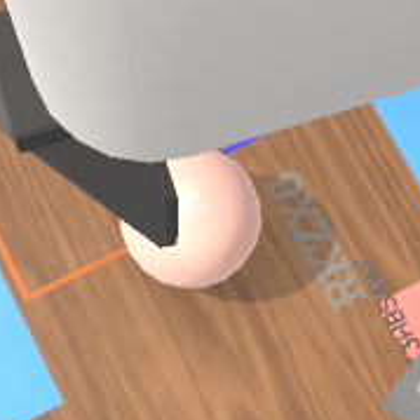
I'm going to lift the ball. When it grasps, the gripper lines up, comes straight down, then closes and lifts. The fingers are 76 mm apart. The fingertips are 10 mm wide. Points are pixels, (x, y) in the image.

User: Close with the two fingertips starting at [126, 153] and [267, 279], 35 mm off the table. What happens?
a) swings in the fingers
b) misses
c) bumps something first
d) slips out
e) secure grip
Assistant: e
